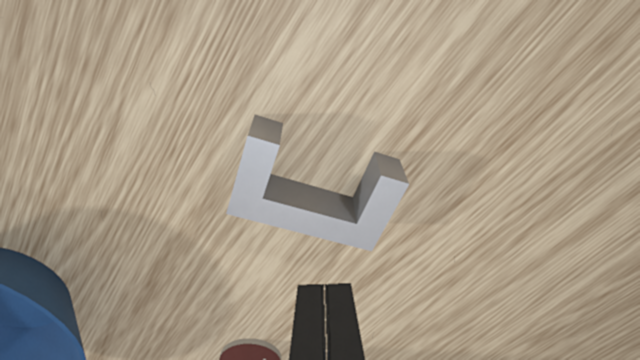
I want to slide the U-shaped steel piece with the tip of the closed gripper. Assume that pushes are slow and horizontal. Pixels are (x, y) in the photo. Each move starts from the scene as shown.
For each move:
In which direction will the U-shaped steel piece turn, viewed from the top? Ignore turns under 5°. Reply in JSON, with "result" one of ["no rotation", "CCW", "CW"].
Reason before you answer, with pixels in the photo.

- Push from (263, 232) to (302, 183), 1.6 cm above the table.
Center of mass: (312, 193)
Looking along the push, its line passes 0.9 cm left of the center of mass.
Pushing on the left turns it clockwise.
Answer: {"result": "CW"}

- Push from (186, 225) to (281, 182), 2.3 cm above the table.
Center of mass: (312, 193)
Looking along the push, its line passes 2.0 cm left of the center of mass.
Pushing on the left turns it clockwise.
Answer: {"result": "CW"}

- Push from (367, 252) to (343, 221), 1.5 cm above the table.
Center of mass: (312, 193)
Looking along the push, its line passes 0.5 cm right of the center of mass.
Pushing on the right turns it counterclockwise.
Answer: {"result": "CCW"}

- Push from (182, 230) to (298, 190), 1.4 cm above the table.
Center of mass: (312, 193)
Looking along the push, its line passes 0.5 cm left of the center of mass.
Pushing on the left turns it clockwise.
Answer: {"result": "CW"}

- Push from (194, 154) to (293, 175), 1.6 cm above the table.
Center of mass: (312, 193)
Looking along the push, its line passes 1.1 cm left of the center of mass.
Pushing on the left turns it clockwise.
Answer: {"result": "CW"}
